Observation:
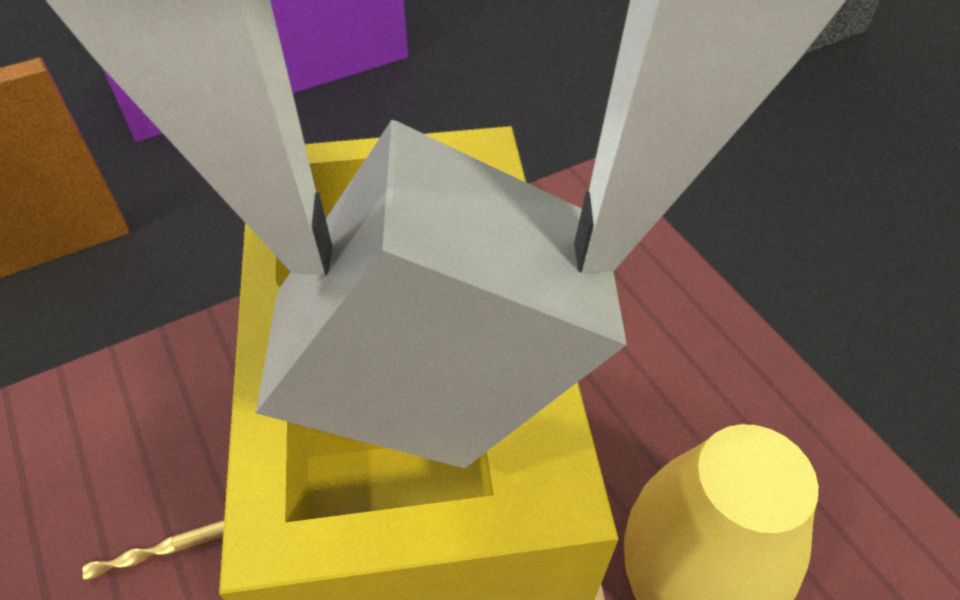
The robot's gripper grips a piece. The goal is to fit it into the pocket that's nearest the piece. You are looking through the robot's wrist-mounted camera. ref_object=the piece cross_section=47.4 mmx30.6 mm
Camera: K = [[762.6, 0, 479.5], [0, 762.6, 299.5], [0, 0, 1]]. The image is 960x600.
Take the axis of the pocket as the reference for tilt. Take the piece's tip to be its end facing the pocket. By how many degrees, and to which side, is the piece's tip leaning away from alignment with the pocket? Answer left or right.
32 degrees, left
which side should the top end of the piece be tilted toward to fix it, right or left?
left
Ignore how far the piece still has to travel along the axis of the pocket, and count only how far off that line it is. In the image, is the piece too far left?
Yes
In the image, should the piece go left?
No
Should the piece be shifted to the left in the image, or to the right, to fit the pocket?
It should be shifted to the right.
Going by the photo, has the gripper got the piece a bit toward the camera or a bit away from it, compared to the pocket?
A bit away from the camera, 0.7 mm.
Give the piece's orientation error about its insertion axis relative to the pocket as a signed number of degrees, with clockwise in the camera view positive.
7°
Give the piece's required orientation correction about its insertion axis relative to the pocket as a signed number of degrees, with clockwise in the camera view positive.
-7°
